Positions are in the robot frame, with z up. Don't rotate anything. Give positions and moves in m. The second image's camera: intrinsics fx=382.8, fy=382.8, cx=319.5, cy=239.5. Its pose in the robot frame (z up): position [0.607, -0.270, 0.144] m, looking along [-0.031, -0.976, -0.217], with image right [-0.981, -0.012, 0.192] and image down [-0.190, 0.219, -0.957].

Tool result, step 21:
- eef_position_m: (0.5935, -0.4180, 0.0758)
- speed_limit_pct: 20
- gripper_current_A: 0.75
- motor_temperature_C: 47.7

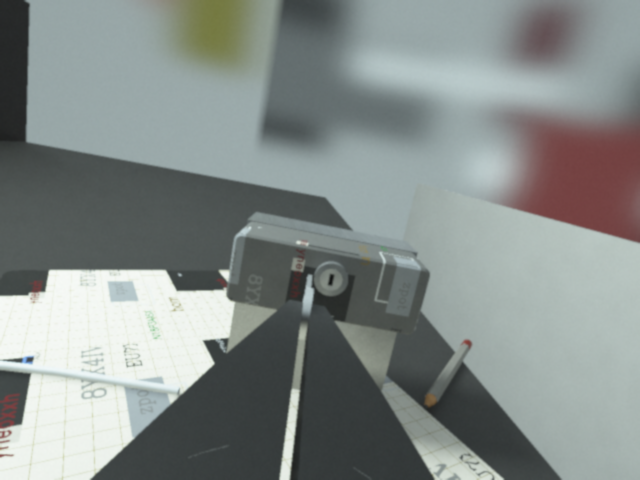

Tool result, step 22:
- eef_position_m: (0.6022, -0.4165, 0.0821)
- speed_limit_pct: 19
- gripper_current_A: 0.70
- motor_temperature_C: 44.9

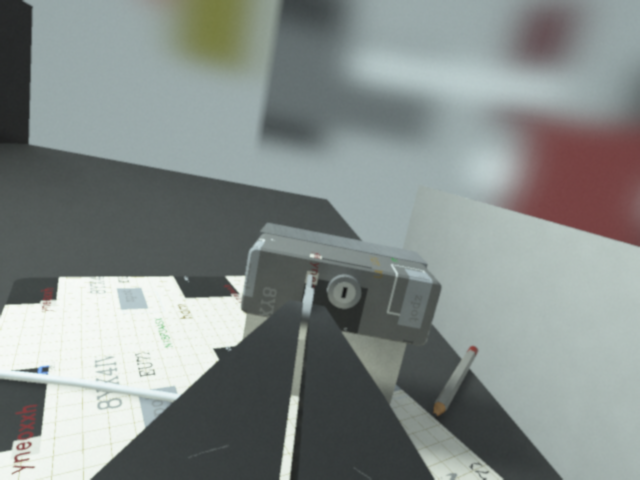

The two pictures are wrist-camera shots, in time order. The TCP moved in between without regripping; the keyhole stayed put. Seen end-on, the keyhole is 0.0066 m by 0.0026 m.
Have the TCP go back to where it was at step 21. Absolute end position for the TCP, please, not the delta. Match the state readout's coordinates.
(0.5935, -0.4180, 0.0758)
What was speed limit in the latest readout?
19%
